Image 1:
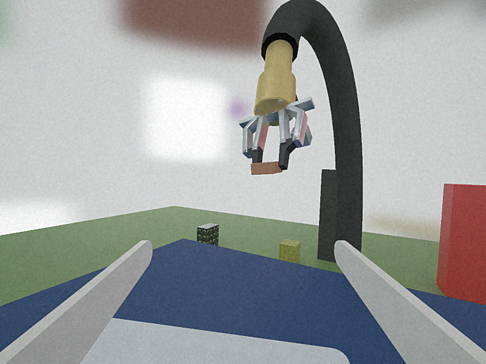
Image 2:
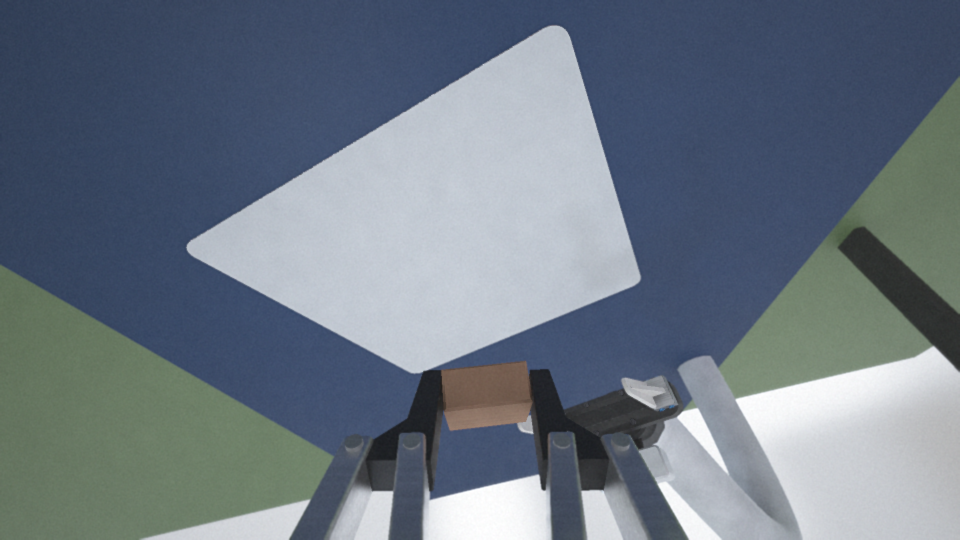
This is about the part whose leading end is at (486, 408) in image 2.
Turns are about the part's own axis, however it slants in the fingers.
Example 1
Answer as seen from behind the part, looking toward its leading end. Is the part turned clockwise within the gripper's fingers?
No

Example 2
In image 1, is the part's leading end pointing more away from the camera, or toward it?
Toward

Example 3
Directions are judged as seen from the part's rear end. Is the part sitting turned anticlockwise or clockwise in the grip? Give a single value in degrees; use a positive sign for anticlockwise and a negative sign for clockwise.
6
